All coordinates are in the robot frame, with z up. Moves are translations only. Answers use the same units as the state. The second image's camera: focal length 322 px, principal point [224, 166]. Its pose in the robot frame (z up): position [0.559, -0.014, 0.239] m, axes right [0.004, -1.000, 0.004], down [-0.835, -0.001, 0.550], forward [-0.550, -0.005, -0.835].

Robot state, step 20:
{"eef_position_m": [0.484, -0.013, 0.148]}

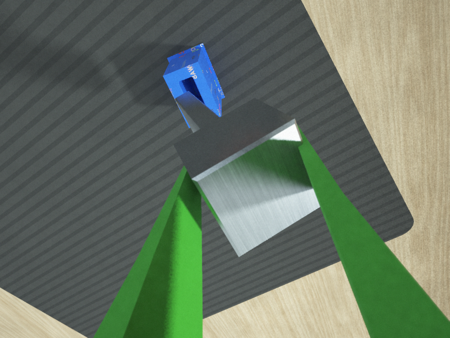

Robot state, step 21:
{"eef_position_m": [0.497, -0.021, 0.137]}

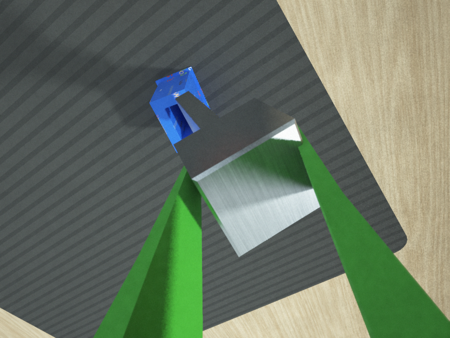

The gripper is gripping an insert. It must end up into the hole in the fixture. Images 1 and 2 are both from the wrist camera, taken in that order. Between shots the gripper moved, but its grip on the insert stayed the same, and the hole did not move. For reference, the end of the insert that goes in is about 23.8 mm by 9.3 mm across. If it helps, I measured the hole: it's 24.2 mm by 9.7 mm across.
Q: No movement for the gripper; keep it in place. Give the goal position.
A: [0.497, -0.021, 0.137]
